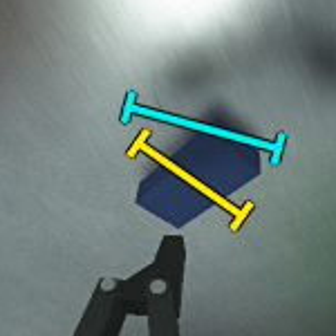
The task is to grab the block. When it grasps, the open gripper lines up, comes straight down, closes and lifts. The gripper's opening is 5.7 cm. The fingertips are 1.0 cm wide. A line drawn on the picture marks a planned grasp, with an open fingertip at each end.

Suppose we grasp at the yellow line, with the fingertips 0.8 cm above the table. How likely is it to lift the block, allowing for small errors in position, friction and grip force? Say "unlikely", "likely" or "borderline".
likely
